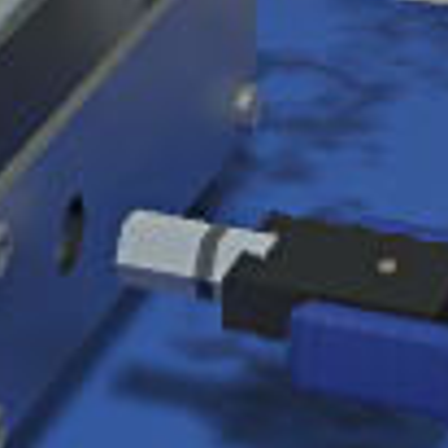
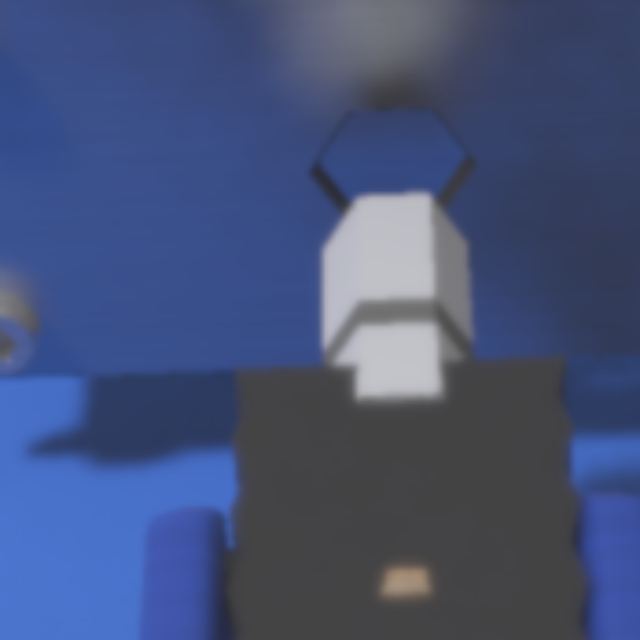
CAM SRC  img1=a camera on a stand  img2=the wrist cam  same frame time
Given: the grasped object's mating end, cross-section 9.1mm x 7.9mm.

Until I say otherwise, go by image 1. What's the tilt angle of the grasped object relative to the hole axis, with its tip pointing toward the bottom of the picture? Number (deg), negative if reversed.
0
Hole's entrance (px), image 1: (70, 235)
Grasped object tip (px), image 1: (127, 246)
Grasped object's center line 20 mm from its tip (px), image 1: (280, 275)
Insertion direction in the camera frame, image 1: [-0.95, -0.12, 0.30]
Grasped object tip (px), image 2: (394, 241)
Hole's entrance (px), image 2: (392, 168)
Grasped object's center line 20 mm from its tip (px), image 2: (401, 459)
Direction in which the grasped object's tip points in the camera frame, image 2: [0.07, -0.72, 0.69]
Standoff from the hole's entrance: 7.6 mm
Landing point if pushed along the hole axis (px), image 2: (392, 168)
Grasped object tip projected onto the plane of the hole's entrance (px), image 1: (70, 235)
